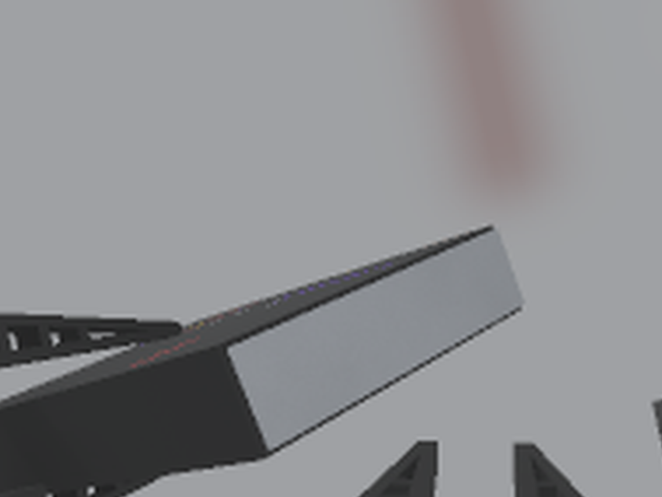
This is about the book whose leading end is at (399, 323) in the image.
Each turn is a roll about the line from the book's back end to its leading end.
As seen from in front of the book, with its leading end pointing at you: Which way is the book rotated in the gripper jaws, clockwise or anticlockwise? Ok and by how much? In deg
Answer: Anticlockwise, 11°
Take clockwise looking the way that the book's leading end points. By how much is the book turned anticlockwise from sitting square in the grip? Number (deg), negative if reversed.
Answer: -11
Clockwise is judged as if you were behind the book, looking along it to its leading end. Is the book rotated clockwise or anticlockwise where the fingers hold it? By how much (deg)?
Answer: Clockwise, 11°
